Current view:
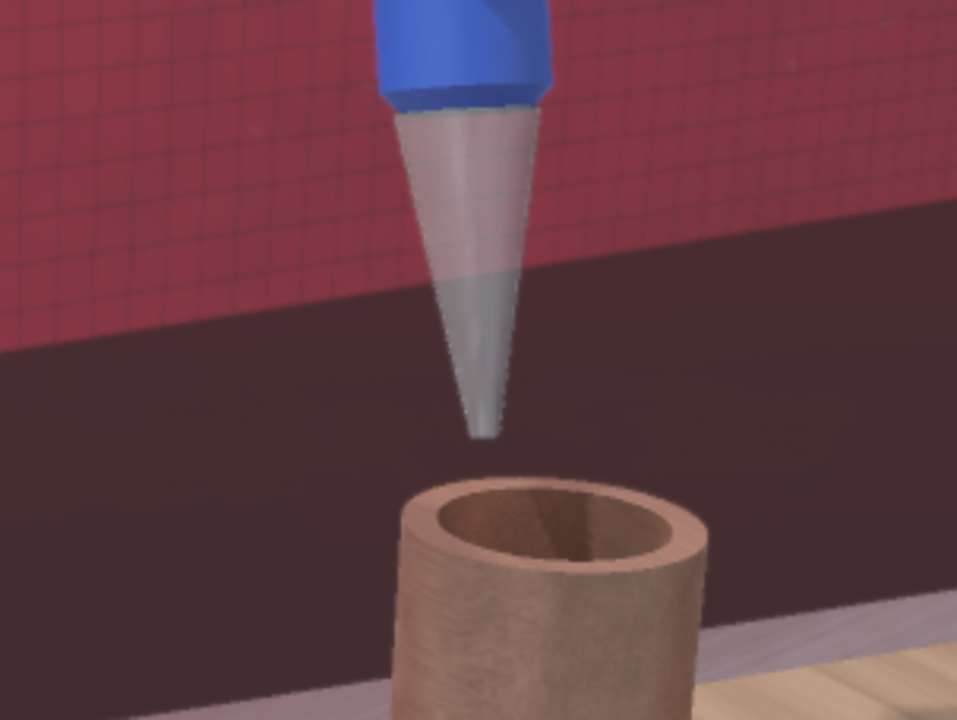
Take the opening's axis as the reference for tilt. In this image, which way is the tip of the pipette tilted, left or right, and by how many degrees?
Right, 7 degrees

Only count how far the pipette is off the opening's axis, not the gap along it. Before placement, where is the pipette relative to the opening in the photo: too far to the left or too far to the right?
It's too far to the left.

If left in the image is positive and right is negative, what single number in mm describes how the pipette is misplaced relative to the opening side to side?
+3.6 mm

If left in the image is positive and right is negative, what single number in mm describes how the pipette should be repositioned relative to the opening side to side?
-3.6 mm

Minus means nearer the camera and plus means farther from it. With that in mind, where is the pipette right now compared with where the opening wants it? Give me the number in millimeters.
+2.0 mm

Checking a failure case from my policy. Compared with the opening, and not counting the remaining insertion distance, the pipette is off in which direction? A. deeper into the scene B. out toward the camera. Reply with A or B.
A

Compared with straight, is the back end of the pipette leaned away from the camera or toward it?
Away from the camera
